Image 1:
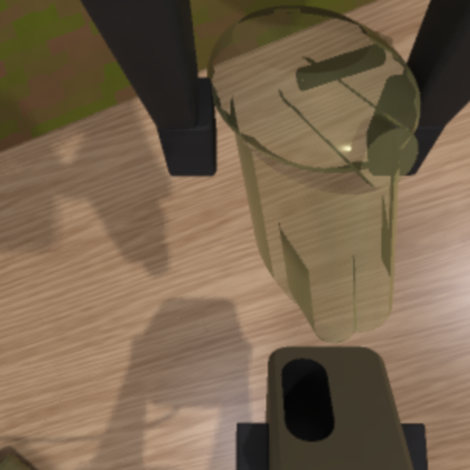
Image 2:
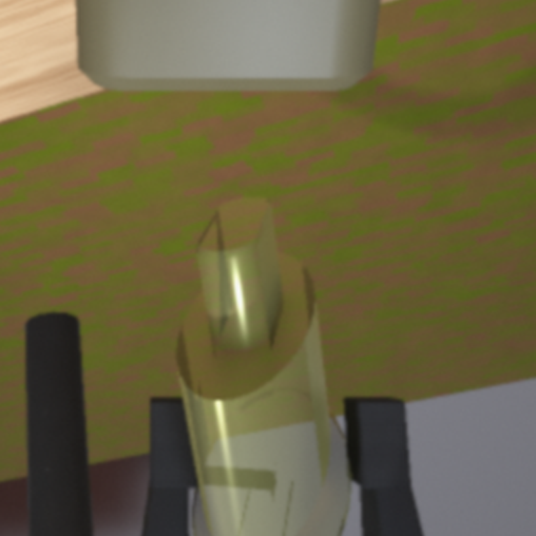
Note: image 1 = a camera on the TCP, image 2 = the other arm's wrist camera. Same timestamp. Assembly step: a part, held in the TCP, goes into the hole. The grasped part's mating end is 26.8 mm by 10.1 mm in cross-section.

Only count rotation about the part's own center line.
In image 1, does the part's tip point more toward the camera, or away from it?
away

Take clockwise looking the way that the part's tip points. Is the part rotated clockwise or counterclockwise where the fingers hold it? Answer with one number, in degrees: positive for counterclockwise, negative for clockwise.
+18

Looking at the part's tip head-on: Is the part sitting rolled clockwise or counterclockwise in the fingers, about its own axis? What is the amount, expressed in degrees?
18 degrees clockwise
